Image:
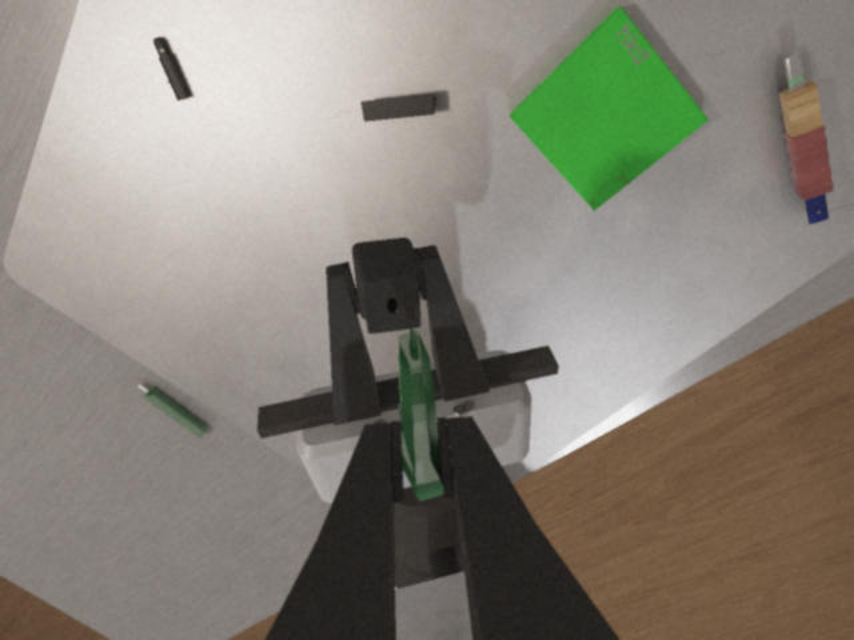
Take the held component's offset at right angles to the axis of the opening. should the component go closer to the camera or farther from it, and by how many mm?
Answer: closer to the camera, 9.0 mm

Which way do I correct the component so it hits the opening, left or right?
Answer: left

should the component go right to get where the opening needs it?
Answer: no

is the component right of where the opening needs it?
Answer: yes

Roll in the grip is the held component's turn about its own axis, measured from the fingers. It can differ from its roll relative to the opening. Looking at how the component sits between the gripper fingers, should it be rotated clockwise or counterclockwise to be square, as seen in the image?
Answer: Clockwise

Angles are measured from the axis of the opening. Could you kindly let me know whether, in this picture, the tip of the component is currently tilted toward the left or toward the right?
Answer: The tip is tilted toward the right.

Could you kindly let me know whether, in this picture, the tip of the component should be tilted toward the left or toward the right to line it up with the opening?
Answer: The tip should be tilted toward the left.

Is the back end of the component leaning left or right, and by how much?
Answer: Left, 6°

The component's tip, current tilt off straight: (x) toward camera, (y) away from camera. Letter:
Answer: y

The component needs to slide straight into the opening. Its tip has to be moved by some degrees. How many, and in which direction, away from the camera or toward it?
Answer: 8 degrees, toward the camera.

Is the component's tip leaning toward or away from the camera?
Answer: It's leaning away from the camera.

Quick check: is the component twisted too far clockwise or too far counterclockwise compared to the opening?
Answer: counterclockwise
